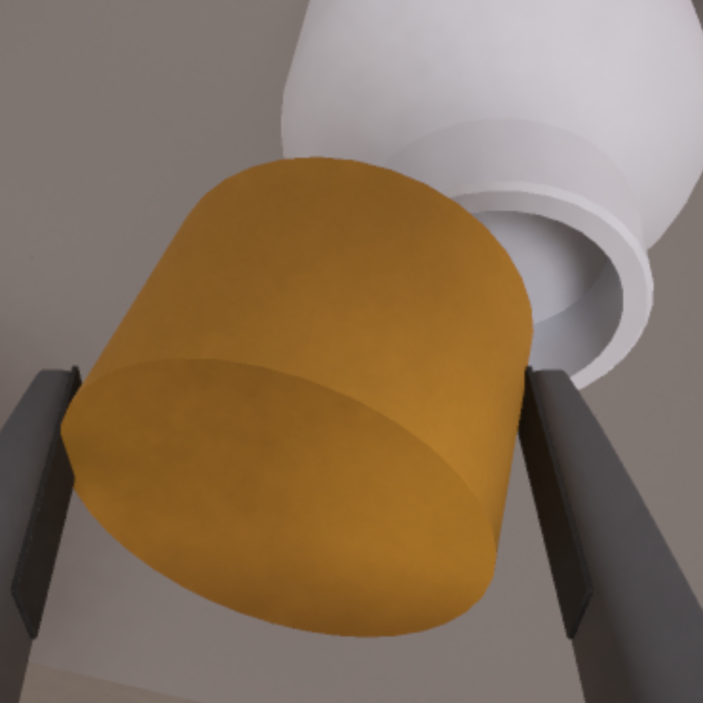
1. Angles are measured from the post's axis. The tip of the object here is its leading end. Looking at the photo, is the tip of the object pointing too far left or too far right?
It's pointing too far right.
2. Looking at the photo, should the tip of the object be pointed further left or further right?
It should be pointed further left.
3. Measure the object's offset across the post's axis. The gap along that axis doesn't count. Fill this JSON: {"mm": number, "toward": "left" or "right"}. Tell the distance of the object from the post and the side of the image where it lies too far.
{"mm": 19, "toward": "left"}
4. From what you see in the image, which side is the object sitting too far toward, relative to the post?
The left
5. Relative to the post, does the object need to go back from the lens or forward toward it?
Back from the lens, 8 mm.
